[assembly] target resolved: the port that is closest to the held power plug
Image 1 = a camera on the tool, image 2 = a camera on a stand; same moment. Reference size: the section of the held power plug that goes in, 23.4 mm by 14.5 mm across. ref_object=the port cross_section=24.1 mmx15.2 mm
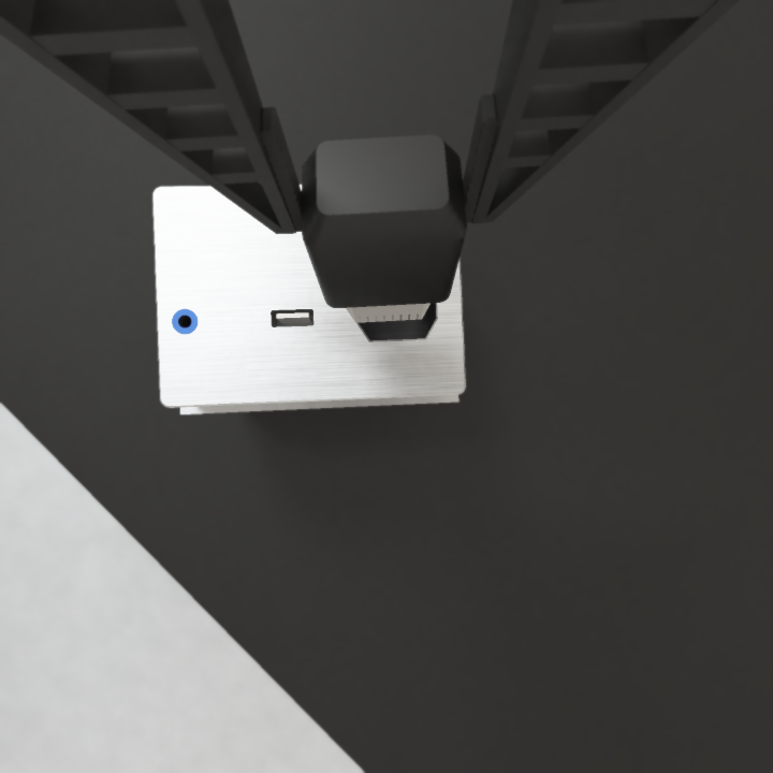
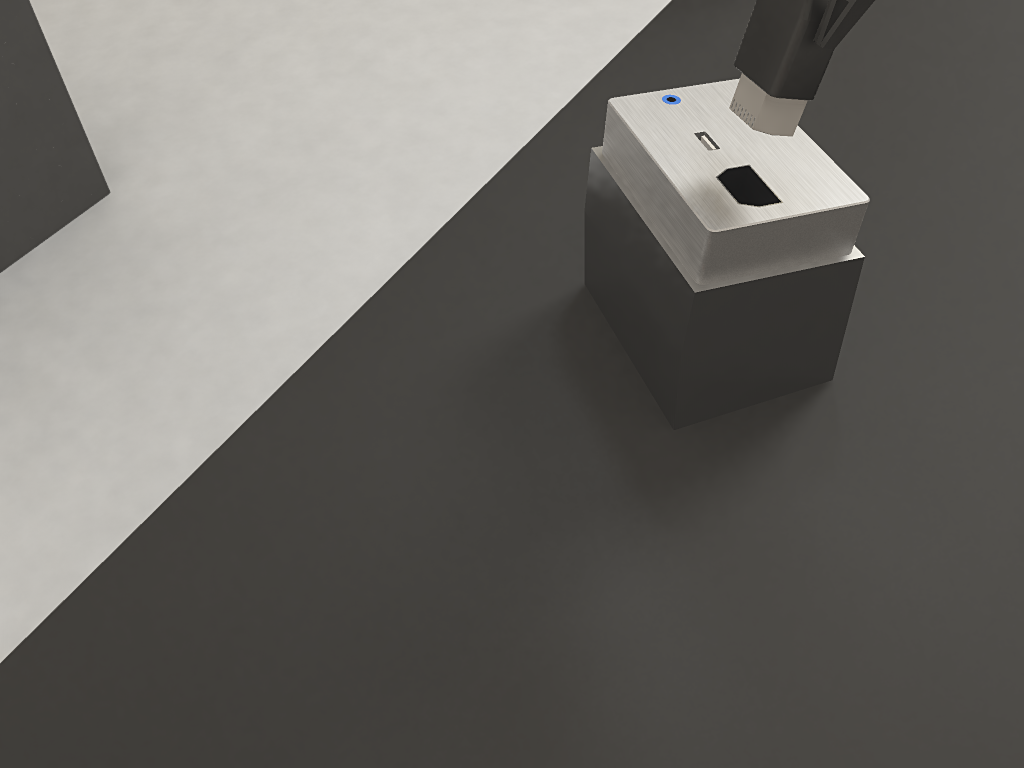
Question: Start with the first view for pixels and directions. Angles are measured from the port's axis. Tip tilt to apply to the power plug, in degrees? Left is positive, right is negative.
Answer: +5°
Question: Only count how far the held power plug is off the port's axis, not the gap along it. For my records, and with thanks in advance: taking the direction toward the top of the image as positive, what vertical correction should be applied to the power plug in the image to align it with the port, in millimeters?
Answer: -1 mm
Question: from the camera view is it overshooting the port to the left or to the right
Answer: to the left
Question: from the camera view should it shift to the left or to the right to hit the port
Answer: to the right
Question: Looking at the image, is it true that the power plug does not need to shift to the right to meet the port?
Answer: No
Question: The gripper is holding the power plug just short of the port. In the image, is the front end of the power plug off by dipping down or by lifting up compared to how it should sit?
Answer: down
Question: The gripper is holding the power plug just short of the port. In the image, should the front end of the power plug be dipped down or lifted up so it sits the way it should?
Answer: up
